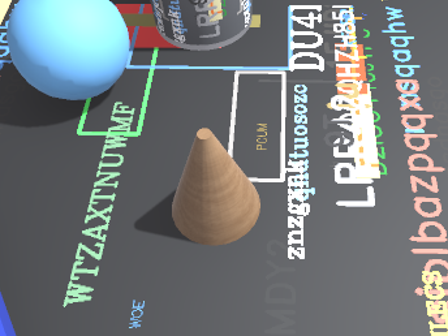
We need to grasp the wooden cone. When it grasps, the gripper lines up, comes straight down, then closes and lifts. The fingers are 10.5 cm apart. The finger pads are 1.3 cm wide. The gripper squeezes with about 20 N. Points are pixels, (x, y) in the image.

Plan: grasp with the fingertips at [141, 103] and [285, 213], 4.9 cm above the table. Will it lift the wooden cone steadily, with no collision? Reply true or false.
true
